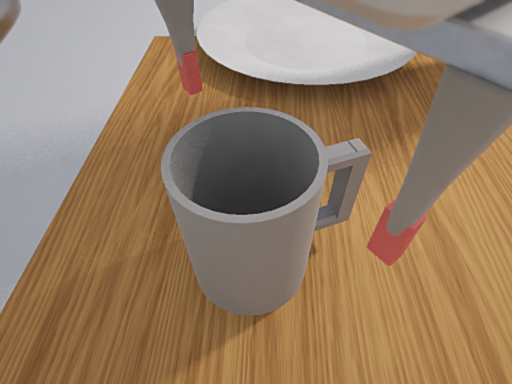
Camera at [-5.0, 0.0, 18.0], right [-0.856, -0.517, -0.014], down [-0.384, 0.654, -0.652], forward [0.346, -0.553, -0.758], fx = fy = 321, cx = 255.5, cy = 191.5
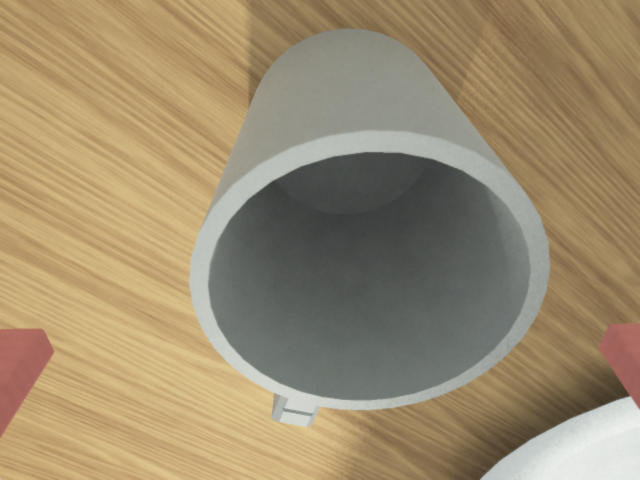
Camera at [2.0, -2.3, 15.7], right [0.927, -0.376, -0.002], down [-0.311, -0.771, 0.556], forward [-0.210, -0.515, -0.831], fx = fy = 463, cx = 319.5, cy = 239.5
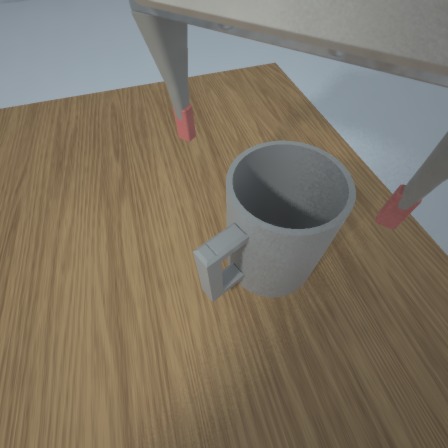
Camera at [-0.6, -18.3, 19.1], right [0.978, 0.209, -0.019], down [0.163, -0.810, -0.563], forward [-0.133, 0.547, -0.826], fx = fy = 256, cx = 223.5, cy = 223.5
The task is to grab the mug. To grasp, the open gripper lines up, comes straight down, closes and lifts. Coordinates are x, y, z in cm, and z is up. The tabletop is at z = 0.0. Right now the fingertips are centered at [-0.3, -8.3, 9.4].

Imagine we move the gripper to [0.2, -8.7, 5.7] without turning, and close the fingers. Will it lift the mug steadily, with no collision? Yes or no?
Yes

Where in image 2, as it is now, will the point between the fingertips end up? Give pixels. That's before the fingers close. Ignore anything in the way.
[347, 241]

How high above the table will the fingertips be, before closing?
5.7 cm

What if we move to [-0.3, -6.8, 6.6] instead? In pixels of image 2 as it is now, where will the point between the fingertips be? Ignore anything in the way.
[299, 201]

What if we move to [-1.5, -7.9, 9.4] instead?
[258, 340]
